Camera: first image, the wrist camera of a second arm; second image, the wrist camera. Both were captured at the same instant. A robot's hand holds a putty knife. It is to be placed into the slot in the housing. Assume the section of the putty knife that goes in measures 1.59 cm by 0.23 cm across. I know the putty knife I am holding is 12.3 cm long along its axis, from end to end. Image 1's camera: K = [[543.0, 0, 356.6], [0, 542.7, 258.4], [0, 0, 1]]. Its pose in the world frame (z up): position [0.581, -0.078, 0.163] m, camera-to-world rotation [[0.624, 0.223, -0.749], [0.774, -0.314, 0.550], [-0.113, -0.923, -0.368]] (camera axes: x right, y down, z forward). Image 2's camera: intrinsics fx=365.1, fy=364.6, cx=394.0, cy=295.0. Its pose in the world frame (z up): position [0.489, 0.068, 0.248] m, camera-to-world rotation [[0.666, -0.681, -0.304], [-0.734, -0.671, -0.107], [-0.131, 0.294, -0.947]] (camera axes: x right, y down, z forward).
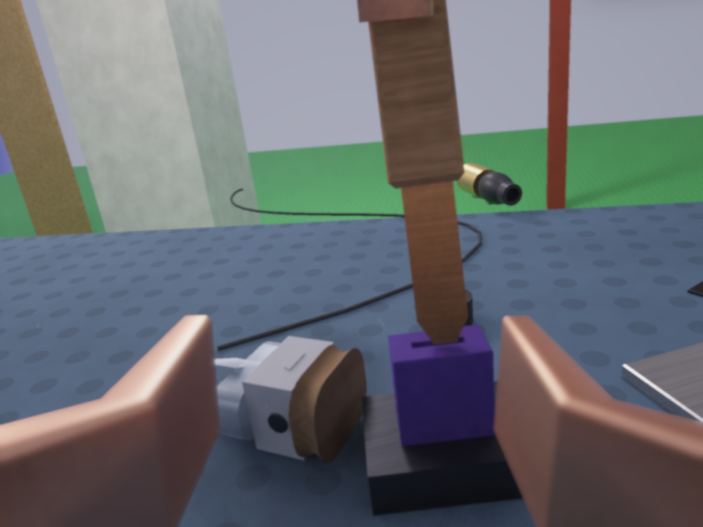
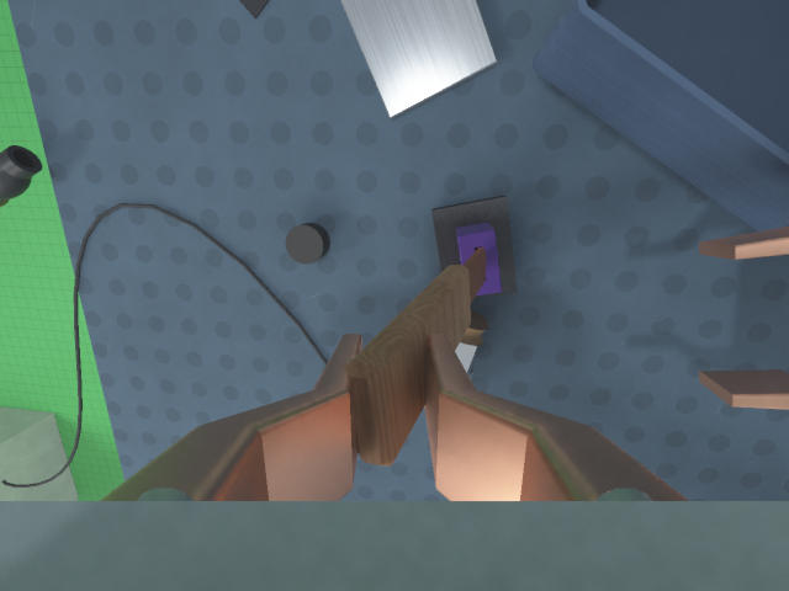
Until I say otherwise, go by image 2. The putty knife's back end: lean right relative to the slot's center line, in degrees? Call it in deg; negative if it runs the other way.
-16

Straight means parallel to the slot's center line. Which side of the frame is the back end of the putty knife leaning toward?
Left

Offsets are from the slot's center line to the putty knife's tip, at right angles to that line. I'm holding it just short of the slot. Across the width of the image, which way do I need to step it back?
To the left.

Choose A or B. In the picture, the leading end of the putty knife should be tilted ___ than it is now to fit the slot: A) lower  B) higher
A

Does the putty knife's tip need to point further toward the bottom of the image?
Yes

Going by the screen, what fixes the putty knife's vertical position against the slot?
Bring it lower

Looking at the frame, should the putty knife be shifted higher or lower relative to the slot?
Lower

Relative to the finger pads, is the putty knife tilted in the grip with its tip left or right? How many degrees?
Right, 23°

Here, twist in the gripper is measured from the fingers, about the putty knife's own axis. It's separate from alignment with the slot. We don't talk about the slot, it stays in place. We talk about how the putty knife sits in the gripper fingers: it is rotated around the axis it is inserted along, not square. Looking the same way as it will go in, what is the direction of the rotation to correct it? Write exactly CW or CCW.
CW
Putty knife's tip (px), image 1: (445, 342)
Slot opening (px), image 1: (438, 342)
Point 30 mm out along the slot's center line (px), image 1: (432, 255)
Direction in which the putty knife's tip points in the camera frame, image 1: [0.13, 0.99, 0.09]
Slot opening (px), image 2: (480, 264)
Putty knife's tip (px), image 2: (485, 260)
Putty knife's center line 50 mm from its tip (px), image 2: (459, 295)
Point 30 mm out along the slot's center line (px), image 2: (487, 280)
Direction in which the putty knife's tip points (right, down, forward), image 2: [0.40, -0.33, 0.86]
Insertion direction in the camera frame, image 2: [0.13, -0.29, 0.95]
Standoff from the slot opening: 1 mm
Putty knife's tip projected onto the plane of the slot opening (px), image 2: (484, 259)
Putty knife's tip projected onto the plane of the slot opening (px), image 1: (445, 345)

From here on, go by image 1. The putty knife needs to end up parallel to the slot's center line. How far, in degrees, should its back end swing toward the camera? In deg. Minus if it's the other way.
+16

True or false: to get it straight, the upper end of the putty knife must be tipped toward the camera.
True
